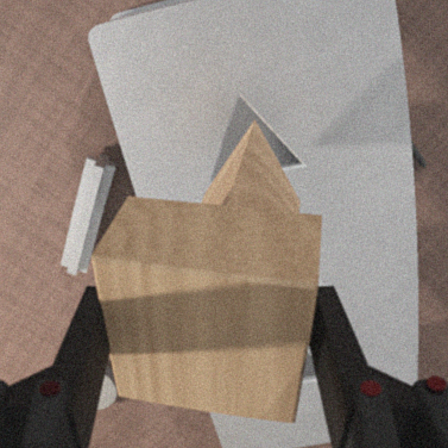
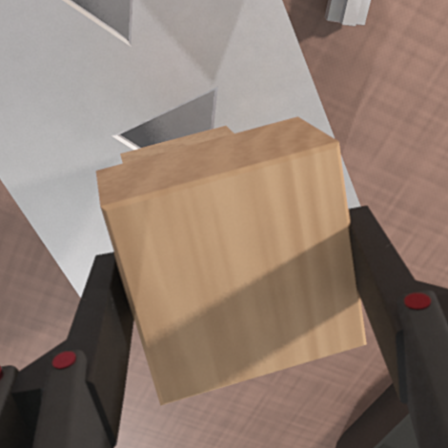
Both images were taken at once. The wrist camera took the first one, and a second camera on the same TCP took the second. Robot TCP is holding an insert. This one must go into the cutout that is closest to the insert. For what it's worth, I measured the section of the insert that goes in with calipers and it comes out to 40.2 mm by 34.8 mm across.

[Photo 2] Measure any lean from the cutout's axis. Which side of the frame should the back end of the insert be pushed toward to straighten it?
Left

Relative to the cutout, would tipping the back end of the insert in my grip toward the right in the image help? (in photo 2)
No

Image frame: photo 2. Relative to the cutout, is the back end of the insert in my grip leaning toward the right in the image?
Yes

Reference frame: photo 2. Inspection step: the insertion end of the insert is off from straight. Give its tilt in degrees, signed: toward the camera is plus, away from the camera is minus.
-7°

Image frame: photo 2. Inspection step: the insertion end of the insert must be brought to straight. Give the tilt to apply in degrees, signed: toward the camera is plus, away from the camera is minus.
7°

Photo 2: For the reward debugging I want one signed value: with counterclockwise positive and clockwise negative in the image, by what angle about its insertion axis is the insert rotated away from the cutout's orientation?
-13°

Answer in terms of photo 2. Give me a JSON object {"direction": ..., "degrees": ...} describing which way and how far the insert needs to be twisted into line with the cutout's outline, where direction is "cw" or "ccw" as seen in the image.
{"direction": "ccw", "degrees": 13}

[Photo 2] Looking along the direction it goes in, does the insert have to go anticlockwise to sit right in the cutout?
Yes
